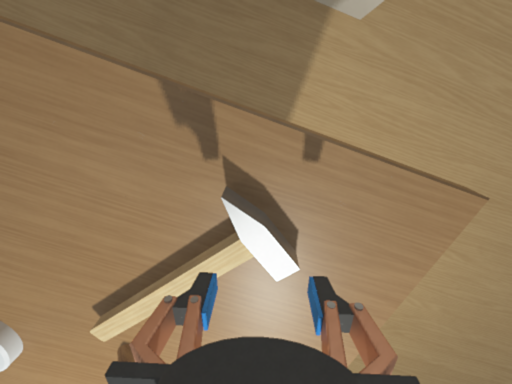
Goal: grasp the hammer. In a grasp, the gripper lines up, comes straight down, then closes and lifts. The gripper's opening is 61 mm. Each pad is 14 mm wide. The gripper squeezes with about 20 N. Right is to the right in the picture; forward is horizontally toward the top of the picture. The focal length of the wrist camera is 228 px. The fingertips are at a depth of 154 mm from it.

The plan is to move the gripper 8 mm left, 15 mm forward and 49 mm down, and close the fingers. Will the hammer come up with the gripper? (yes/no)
yes

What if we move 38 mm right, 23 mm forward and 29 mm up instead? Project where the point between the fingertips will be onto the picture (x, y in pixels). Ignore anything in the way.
(336, 293)

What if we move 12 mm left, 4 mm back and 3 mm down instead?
(244, 282)

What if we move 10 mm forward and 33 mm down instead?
(263, 241)

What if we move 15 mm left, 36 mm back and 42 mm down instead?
(246, 277)

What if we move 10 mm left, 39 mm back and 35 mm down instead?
(251, 286)

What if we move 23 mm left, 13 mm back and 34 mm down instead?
(235, 262)

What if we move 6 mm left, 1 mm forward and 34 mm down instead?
(255, 249)

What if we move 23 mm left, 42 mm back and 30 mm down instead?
(235, 292)
